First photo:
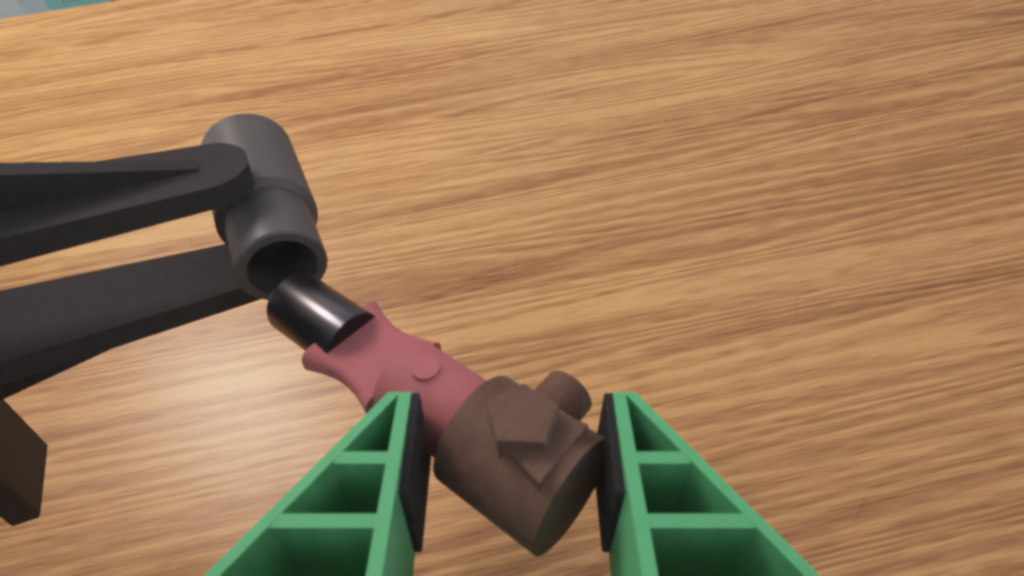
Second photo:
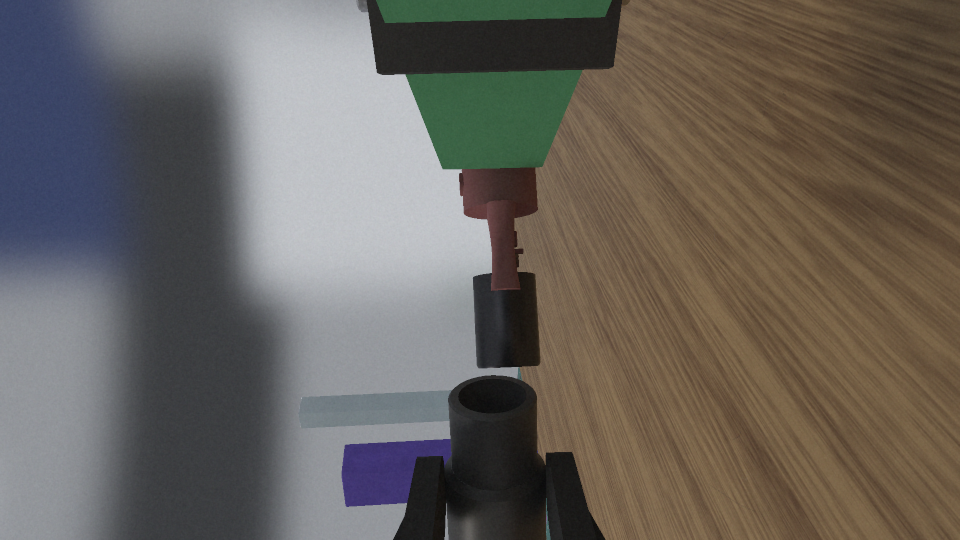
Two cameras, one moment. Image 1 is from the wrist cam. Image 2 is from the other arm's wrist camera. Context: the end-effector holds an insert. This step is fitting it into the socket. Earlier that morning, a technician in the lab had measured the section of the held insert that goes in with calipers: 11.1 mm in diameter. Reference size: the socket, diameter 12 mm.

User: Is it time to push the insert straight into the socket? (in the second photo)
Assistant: No. Swing the insert's tail end 26° closer to the camera, pivoting on its tip. Move the insert 3.0 mm left. Then guide it straight in.
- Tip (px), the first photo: x=293, y=300
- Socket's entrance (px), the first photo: x=283, y=268
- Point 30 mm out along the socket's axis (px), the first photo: x=322, y=396
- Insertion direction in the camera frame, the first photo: [-0.42, -0.64, 0.64]
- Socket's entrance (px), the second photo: x=492, y=395
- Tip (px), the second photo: x=508, y=366
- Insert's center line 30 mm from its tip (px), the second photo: x=500, y=198
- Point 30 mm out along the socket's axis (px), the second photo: x=486, y=230
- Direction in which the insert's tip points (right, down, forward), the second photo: [0.05, 0.99, -0.14]
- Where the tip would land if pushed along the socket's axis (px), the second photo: x=509, y=394
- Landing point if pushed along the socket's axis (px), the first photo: x=287, y=280
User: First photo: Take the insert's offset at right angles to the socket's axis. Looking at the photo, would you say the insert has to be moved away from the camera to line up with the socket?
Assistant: No
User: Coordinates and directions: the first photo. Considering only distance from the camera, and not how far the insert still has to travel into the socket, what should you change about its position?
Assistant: Move it closer to the camera
